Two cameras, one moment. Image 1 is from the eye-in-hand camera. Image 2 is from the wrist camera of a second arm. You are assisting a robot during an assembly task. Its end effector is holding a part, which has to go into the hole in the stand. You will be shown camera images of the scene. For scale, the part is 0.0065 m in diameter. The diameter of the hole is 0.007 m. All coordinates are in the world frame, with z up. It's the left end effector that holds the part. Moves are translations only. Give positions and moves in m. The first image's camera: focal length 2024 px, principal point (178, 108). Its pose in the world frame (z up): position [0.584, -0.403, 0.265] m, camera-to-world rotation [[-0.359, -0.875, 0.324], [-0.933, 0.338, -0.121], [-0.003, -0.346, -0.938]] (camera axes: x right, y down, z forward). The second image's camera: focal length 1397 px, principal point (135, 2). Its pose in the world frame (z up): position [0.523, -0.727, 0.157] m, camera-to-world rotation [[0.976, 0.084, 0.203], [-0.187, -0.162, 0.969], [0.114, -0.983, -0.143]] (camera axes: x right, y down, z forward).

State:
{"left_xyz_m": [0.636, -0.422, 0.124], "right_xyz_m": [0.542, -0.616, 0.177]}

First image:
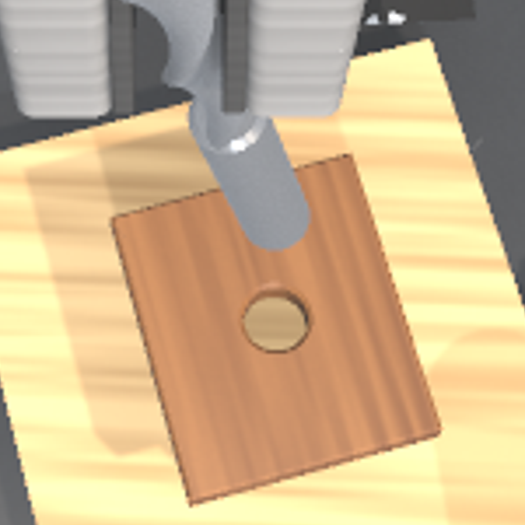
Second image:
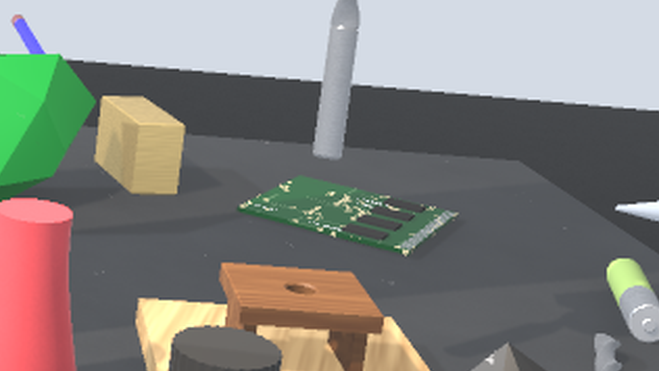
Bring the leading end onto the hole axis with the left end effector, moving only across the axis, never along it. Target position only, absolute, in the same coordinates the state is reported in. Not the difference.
[0.634, -0.423, 0.124]
